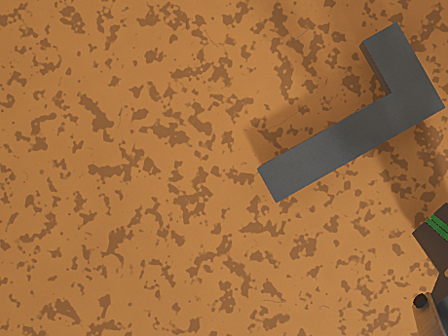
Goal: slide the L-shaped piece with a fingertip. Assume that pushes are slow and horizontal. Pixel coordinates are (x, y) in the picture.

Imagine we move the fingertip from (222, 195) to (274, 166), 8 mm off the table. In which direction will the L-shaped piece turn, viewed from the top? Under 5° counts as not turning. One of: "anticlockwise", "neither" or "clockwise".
neither
